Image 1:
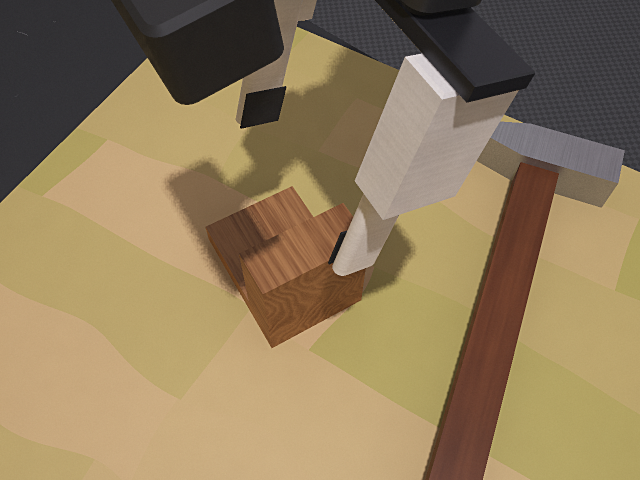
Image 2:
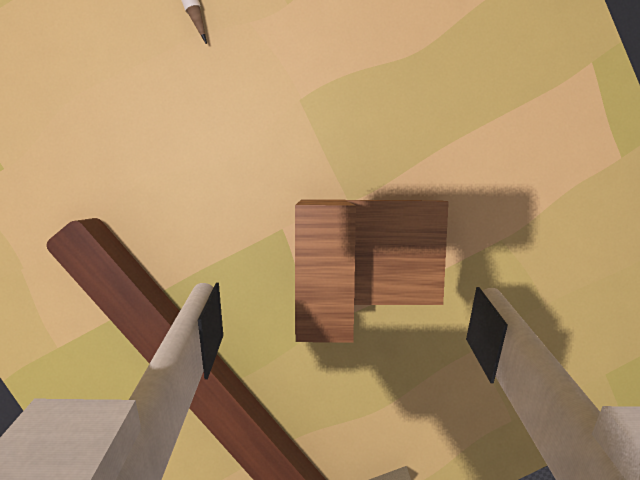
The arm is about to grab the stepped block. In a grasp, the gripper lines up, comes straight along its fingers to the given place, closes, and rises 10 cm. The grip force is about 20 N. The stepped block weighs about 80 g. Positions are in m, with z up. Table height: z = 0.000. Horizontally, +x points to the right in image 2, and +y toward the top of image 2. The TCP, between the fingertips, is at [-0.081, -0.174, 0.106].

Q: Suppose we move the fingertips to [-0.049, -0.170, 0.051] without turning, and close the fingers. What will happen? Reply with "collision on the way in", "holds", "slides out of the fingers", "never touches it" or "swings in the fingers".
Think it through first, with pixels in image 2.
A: Open fingertips: [322, 262] and [493, 265]
Their height above the table: 0.051 m
Way in: a finger hits the stepped block at [320, 302].
Answer: collision on the way in

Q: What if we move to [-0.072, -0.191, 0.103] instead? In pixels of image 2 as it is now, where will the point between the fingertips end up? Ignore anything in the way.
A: [373, 360]

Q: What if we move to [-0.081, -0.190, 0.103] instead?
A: [345, 356]

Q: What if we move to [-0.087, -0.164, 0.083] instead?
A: [323, 263]

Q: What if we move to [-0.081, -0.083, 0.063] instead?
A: [340, 47]
